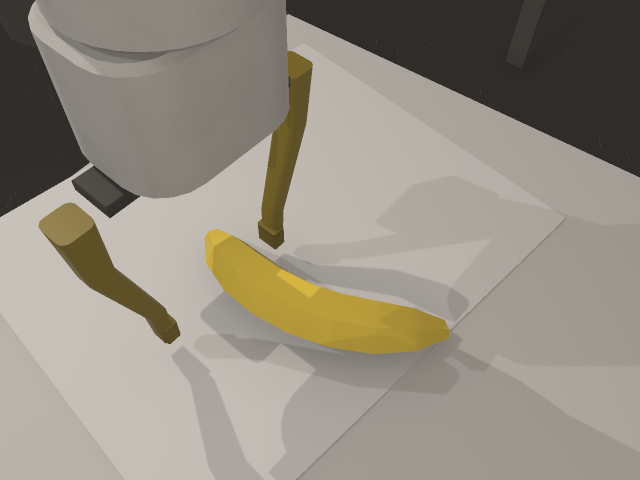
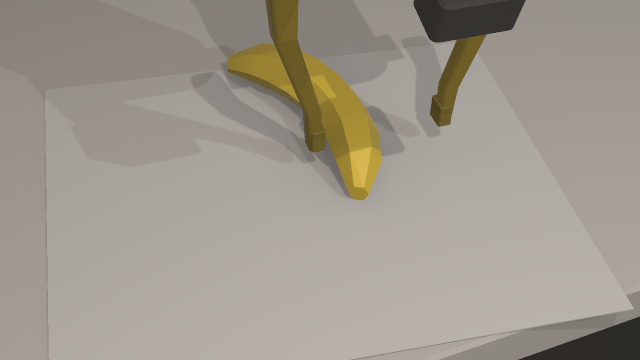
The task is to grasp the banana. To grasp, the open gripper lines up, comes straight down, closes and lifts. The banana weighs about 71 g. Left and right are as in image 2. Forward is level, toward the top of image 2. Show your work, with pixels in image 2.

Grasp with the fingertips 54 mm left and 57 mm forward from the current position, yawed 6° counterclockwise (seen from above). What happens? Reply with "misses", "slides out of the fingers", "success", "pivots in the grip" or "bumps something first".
Open fingertips: (235, 84) and (337, 58)
Their height above the table: 16 mm
Way in: clear.
The fingers overlap it by 12 mm from their tips.
They meet a corner or a slope.
That's too steep for friction to hold.
Answer: slides out of the fingers
